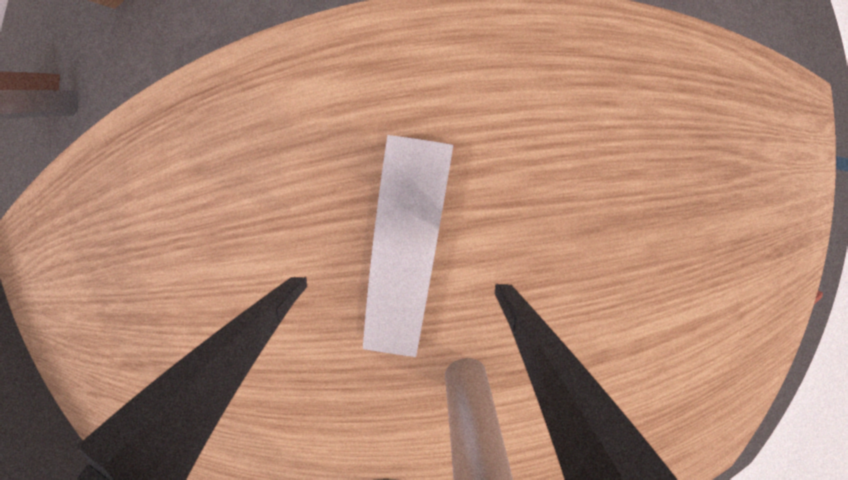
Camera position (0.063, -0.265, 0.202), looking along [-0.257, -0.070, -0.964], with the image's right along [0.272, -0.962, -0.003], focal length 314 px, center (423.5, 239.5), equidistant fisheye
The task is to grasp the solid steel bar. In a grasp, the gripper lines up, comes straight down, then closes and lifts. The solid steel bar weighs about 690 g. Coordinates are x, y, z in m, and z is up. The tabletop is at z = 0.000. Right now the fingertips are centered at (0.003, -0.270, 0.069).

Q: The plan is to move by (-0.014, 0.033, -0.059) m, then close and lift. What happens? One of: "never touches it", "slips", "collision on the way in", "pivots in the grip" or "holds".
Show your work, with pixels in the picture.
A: Open fingertips: (289, 252) and (419, 257)
Their height above the table: 0.011 m
Way in: a finger hits the solid steel bar at (420, 256).
Answer: collision on the way in

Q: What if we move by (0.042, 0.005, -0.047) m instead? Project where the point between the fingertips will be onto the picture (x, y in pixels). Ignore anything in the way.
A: (415, 184)

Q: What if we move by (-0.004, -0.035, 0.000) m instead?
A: (469, 311)

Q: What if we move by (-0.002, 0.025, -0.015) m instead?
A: (351, 265)

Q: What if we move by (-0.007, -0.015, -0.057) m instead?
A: (426, 265)

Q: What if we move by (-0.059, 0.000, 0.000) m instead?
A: (373, 379)

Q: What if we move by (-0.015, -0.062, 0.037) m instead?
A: (530, 387)

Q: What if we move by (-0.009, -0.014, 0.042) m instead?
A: (421, 366)

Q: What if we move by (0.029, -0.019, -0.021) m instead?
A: (452, 226)
